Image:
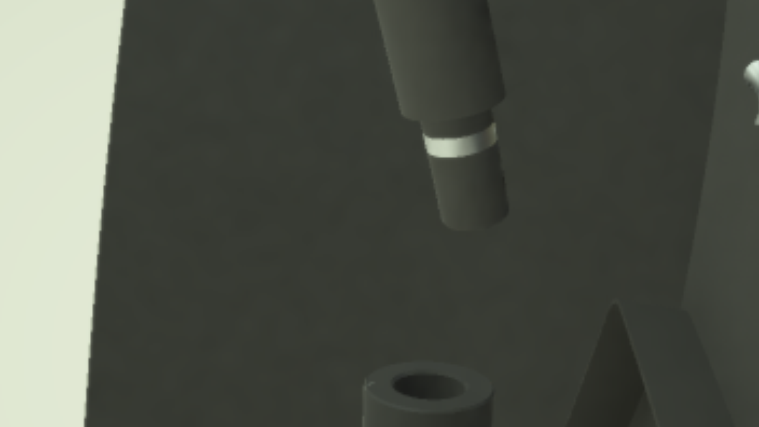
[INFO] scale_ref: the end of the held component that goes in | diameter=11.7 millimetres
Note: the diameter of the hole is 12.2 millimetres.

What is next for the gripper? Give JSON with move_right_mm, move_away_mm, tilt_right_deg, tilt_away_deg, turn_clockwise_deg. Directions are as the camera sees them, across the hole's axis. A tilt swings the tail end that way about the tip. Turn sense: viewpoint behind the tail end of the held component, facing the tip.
{"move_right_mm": -6.5, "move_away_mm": -9.2, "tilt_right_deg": 12, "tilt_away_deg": 13, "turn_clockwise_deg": 0}
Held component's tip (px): [475, 215]
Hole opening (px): [429, 384]
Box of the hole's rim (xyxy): [393, 370, 465, 398]
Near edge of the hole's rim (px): [427, 398]
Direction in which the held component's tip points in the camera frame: [0.27, 0.82, 0.50]
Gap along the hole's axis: 27.2 mm
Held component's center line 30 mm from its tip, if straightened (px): [480, 36]
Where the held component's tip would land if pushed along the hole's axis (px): [467, 366]
